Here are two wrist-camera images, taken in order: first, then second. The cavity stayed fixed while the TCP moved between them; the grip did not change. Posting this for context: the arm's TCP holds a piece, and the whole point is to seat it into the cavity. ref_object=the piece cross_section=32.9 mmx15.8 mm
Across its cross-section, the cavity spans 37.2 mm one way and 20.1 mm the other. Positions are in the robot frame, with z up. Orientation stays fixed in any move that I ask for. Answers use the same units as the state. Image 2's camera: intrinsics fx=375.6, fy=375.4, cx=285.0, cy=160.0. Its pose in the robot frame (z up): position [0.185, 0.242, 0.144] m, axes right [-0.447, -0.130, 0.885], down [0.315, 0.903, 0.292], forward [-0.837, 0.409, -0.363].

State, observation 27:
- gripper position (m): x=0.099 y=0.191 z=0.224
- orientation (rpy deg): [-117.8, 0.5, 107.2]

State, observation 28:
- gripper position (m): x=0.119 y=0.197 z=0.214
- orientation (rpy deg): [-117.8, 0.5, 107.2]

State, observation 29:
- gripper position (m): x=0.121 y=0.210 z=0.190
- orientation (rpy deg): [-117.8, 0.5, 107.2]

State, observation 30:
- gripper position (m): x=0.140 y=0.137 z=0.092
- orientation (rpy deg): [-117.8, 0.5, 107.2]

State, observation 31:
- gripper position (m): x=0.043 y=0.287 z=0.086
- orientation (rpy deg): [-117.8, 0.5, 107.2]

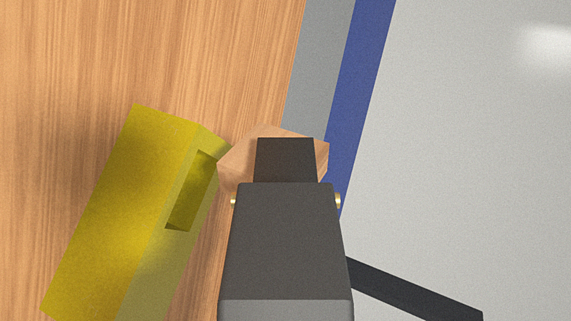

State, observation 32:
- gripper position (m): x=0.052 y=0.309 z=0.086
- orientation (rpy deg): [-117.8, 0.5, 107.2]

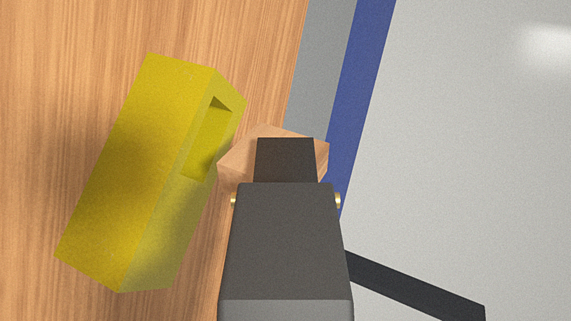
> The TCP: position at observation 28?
x=0.119 y=0.197 z=0.214

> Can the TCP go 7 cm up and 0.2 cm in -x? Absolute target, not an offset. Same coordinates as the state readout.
x=0.050 y=0.309 z=0.156
